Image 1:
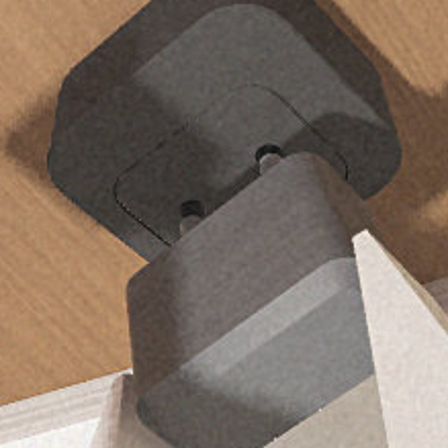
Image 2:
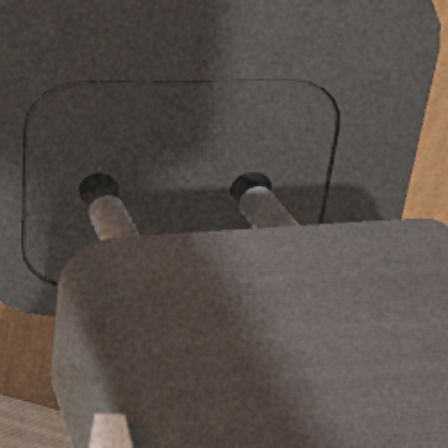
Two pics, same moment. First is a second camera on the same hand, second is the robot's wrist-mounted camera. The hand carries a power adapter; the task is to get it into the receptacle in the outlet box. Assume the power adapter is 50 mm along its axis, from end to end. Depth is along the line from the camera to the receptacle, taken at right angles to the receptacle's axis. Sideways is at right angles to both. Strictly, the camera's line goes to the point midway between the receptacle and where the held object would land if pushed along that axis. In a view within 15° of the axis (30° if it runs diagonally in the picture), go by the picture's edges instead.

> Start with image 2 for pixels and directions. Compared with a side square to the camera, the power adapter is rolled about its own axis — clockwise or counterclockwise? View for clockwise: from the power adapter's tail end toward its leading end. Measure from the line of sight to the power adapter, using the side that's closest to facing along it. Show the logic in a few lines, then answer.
Across its leading end, its midline runs from (88, 209) to (270, 198)
Square to the camera, that would run from (99, 251) to (263, 154)
So it's rolled about 34° clockwise
Answer: Clockwise
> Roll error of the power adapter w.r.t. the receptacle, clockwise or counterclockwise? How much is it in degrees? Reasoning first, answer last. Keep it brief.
Across its leading end, its midline runs from (88, 209) to (270, 198)
Matched to the receptacle, that would run from (87, 212) to (270, 195)
So it's rolled about 2° clockwise
Answer: Clockwise, 2°
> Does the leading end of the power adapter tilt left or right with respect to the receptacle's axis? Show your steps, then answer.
Leading end at (180, 203)
30 mm back along its center line: (306, 397)
If it were straight, that would be at (260, 398)
The difference has a component of 43.5 px right
At about 11.37 px/mm, that's 43.5 / 11.37 = 3.8 mm
Its tail end leans asin(3.8 / 30) = 7° that way, so its leading end points left
Answer: Left
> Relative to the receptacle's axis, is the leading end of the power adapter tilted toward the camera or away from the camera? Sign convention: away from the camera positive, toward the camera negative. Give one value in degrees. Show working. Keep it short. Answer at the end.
Leading end at (180, 203)
30 mm back along its center line: (306, 397)
If it were straight, that would be at (260, 398)
The difference has a component of 14.8 px away from the camera
At about 8.26 px/mm, that's 14.8 / 8.26 = 1.8 mm
Its tail end leans asin(1.8 / 30) = 3° that way, so its leading end points toward the camera
Answer: -3
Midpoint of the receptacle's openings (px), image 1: (229, 183)
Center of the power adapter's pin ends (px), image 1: (230, 193)
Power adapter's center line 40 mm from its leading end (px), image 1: (269, 338)
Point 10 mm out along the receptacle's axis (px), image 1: (231, 217)
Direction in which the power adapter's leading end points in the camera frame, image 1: [-0.08, -0.53, 0.84]
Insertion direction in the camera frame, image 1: [0.03, -0.61, 0.79]
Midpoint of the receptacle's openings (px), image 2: (174, 189)
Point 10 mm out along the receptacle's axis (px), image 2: (194, 239)
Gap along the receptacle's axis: 3.0 mm
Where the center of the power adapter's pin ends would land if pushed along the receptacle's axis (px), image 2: (174, 189)
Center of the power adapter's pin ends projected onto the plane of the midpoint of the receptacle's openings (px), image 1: (229, 183)
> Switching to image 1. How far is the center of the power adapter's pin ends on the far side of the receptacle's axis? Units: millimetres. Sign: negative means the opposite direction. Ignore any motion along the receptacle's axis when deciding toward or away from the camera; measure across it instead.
0.0
